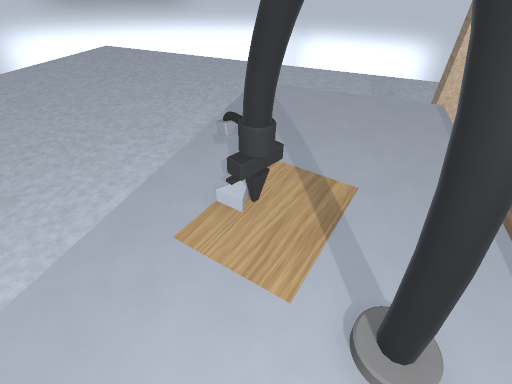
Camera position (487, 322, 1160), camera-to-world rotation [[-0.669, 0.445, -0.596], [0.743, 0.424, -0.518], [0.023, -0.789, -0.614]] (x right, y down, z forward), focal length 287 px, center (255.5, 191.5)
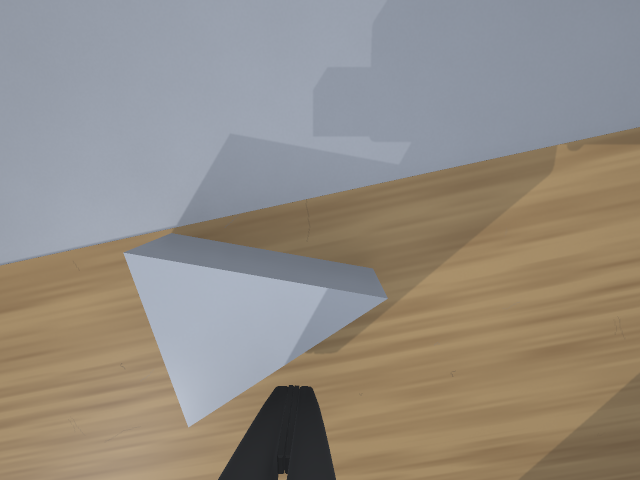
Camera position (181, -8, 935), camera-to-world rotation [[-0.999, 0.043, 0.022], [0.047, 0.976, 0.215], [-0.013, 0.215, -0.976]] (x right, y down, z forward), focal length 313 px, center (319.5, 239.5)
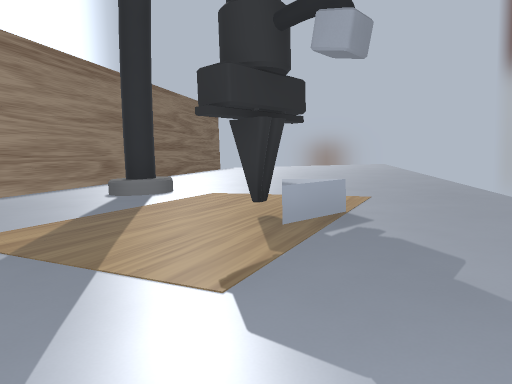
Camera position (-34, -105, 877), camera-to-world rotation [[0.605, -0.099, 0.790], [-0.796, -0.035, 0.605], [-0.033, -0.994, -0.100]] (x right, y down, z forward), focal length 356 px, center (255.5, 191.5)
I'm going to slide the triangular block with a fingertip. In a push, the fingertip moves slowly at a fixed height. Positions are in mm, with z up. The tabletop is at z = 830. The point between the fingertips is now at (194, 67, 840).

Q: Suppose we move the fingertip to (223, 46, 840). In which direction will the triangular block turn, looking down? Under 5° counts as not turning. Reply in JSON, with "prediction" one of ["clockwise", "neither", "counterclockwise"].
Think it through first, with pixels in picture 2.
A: The push goes from (294, 392) to (204, 341).
In picture 2, it goes mostly left.
The center of mass is at (244, 309). Projected to the push's height, it's at (246, 305).
The push's line passes below the center of mass.
Pushing left, below the center of mass, turns it clockwise.
Answer: {"prediction": "clockwise"}

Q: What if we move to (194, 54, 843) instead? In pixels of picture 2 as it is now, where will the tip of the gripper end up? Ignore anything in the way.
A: (291, 364)

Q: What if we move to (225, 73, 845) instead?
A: (205, 422)
